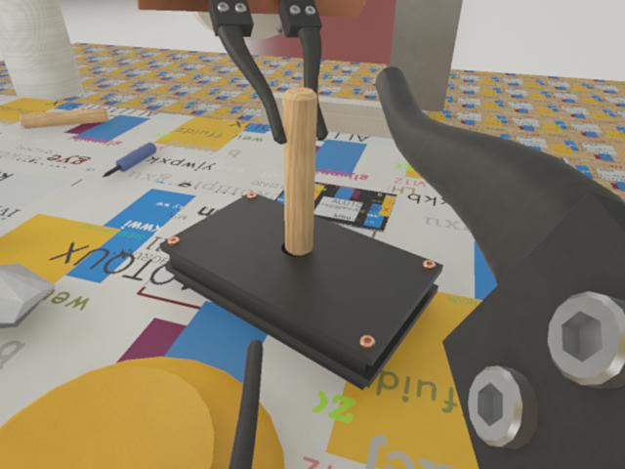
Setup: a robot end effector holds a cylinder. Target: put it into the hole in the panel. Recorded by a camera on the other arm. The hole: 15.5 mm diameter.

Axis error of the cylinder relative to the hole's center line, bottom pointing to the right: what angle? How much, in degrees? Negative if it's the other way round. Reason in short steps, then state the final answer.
Bottom at [299, 249]
50 mm back along its center line: [299, 162]
If it were straight, that would be at [297, 162]
The difference has a component of 2.2 px to the right
At about 2.15 px/mm, that's 2.2 / 2.15 = 1.0 mm
Its top leans asin(1.0 / 50) = 1° that way, so its bottom points to the left
So: -1
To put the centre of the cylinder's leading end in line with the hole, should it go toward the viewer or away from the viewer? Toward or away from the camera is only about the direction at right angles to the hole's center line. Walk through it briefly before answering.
Bottom at [299, 249], hole at [295, 247]
Gap along the axis ≈ 0.3 mm
Pushed straight in, it lands at [299, 249]
Its miss has a component of 2.2 px toward the viewer
Scale that way ≈ 1.11 px/mm
Offset = 2.2 / 1.11 = 2.0 mm
So: away
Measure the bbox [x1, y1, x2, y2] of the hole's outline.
[281, 239, 310, 256]
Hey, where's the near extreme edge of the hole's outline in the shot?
[295, 256]
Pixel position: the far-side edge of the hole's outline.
[295, 239]
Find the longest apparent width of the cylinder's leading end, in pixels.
20 px
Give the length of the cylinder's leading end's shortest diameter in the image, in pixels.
12 px
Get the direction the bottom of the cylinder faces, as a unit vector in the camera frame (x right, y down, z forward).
[-0.02, 0.83, 0.56]
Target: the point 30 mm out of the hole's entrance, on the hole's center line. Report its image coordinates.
[294, 198]
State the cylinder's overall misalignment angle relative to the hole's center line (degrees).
1°
